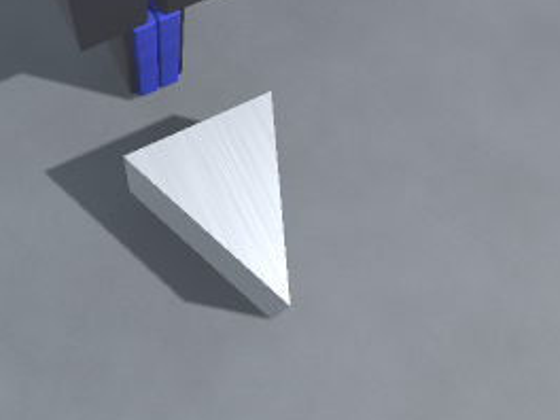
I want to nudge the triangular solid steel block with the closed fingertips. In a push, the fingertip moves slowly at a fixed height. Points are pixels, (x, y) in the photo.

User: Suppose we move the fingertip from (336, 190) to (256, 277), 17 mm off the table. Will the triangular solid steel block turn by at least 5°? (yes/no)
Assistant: yes
